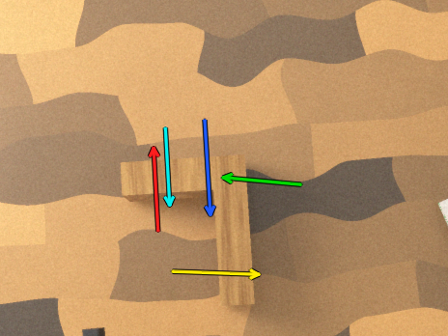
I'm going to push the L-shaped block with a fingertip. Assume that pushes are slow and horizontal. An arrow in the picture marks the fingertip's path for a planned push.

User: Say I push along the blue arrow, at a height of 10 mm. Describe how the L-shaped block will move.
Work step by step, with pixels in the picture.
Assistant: The push goes from (204, 120) to (210, 214).
In the picture, it goes mostly down.
The center of mass is at (209, 212).
The push's line passes through the center of mass.
Pushing down, through the center of mass, slides it with almost no turn.
Answer: It slides along with almost no turn.
